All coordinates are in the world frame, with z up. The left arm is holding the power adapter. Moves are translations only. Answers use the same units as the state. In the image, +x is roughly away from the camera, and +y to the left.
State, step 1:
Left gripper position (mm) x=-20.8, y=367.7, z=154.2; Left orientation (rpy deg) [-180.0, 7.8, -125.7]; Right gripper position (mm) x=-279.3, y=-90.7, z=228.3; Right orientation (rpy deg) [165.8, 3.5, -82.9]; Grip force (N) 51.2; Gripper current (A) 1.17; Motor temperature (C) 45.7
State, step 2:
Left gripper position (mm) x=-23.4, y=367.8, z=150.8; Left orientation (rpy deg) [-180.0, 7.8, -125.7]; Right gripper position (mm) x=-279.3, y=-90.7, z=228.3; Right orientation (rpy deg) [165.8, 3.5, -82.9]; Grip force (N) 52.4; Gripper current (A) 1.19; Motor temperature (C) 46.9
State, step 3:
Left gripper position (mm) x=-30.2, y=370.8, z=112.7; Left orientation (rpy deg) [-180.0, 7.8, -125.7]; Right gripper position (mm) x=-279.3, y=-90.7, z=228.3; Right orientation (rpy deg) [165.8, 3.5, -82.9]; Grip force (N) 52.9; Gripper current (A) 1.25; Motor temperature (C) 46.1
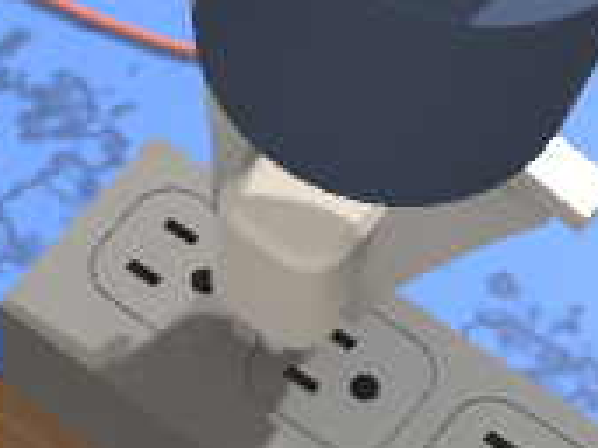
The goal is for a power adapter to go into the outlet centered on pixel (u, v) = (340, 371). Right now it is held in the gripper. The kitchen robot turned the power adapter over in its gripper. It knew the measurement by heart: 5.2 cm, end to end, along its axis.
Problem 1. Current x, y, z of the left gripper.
x=-30.2, y=370.8, z=112.7
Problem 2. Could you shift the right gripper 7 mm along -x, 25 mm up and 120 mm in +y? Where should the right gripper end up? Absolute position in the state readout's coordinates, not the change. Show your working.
Now at x=-279.3, y=-90.7, z=228.3
Move by x=-7.0, y=120.0, z=25.0
x: -279.3 - 7.0 = -286.3
y: -90.7 + 120.0 = 29.3
z: 228.3 + 25.0 = 253.3
So: x=-286.3, y=29.3, z=253.3
